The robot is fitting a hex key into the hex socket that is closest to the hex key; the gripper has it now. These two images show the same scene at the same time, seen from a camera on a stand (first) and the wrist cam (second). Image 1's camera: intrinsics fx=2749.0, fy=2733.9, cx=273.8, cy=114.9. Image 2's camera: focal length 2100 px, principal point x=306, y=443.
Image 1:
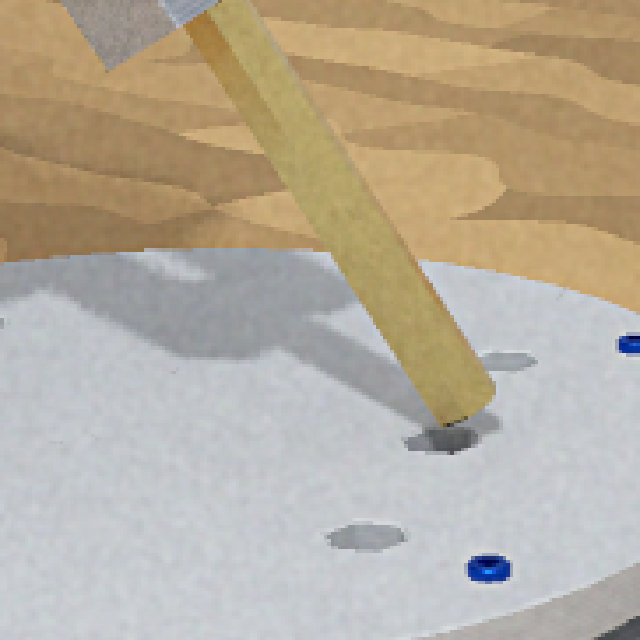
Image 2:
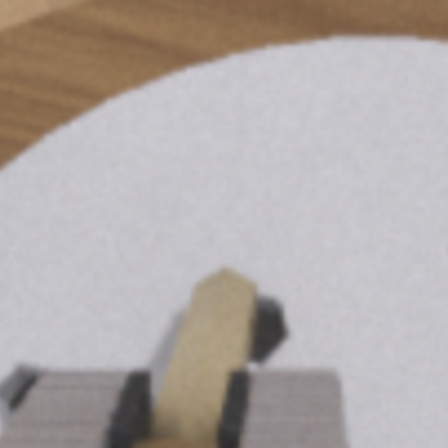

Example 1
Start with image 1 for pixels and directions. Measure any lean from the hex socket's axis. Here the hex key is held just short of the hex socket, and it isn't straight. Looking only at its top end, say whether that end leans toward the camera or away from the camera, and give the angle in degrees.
Away from the camera, 7°
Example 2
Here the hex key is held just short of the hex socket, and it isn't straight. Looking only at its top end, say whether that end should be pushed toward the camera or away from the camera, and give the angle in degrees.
Toward the camera, 7°
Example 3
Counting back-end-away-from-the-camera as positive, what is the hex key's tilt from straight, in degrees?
7 degrees
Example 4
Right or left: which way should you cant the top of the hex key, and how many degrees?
Right, 31 degrees
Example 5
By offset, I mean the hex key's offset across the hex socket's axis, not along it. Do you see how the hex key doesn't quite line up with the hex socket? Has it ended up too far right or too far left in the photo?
It's ended up too far right.
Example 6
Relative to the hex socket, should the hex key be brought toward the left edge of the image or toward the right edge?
It should be brought toward the left edge.
